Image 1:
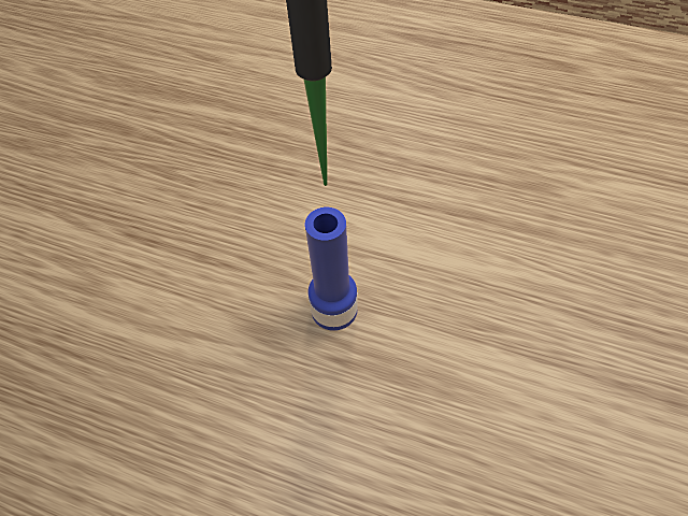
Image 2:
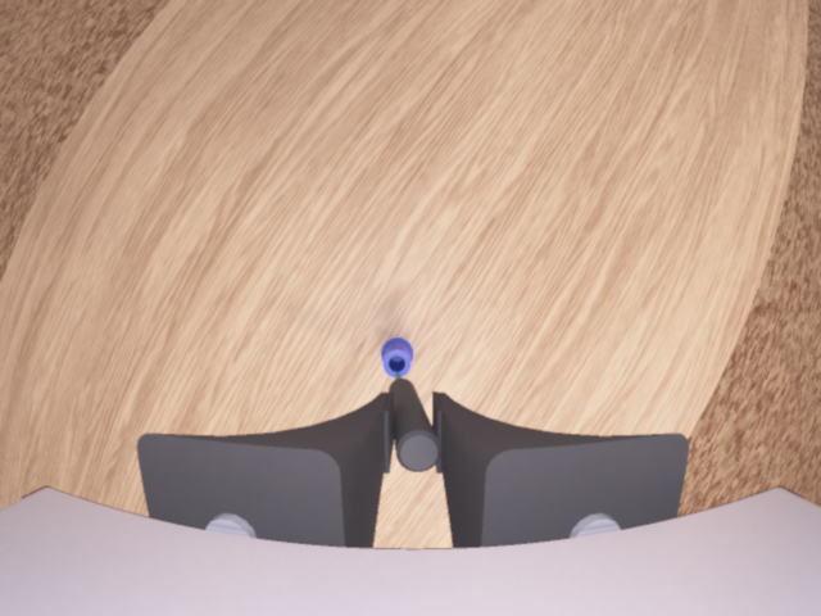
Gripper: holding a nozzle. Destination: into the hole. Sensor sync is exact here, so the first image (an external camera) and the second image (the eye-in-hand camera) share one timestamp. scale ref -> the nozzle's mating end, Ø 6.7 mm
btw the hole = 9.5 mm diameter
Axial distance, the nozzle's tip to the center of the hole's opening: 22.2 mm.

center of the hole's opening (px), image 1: (325, 223)
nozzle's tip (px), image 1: (325, 184)
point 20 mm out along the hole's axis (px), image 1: (322, 189)
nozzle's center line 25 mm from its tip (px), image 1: (320, 130)
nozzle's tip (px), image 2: (396, 372)
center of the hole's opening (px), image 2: (397, 363)
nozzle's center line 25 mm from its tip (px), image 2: (399, 381)
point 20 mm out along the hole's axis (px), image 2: (396, 369)
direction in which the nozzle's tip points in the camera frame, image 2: [-0.08, 0.00, 1.00]
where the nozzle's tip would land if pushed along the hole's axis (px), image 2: (397, 366)
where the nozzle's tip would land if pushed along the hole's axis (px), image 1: (329, 222)
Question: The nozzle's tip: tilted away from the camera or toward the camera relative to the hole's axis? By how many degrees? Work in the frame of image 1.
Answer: 3° toward
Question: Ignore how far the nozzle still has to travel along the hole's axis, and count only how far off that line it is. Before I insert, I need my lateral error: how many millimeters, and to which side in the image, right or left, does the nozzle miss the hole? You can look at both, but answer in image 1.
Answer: 1 mm, right
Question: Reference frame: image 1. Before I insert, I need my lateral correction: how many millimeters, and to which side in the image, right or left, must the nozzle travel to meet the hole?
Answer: 1 mm, left
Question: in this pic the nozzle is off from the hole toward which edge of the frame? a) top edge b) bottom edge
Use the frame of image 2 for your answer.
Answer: b
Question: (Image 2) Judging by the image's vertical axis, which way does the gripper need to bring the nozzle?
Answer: Up
